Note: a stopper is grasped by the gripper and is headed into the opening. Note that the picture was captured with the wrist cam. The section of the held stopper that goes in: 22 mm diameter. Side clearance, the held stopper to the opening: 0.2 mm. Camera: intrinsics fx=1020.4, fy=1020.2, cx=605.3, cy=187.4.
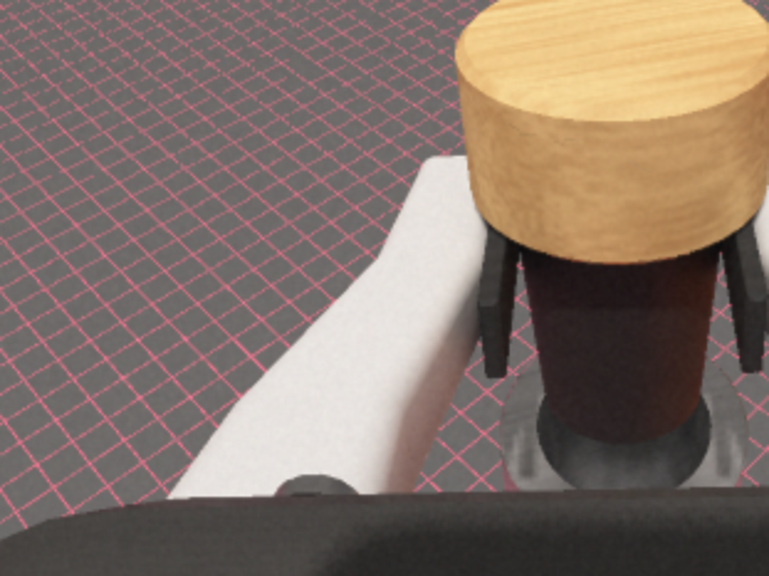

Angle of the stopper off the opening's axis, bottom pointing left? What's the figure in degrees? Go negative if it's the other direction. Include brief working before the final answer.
Bottom at (622, 384)
30 mm back along its center line: (618, 174)
If it were straight, that would be at (629, 203)
The difference has a component of 11.7 px left
At about 9.79 px/mm, that's 11.7 / 9.79 = 1.2 mm
Its tail end leans asin(1.2 / 30) = 2° that way, so its bottom points right
Answer: -2
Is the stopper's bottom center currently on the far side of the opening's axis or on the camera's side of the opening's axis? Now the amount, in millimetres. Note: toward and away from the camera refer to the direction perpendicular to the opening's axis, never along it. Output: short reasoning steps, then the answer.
Bottom at (622, 384), opening at (624, 422)
Gap along the axis ≈ 10.5 mm
Pushed straight in, it lands at (620, 434)
Its miss has a component of 11.8 px towards the camera
Scale that way ≈ 6.66 px/mm
Offset = 11.8 / 6.66 = 1.8 mm
Answer: 1.8 mm to the camera's side
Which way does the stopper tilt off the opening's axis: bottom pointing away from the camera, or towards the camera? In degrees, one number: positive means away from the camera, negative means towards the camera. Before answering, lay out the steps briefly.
If it were straight, the stopper would be seen about 36° from end-on
It's seen about 46° from end-on
Its tail end leans 46 - 36 = 10° away from the camera, so its bottom points towards the camera
Answer: -10
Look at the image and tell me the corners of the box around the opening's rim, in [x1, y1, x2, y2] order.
[537, 353, 711, 501]
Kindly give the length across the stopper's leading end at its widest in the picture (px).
156
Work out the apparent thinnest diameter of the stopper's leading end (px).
111
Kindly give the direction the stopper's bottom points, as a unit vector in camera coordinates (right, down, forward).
[0.02, 0.83, 0.55]
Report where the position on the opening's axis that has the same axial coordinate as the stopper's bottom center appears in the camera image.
(626, 372)
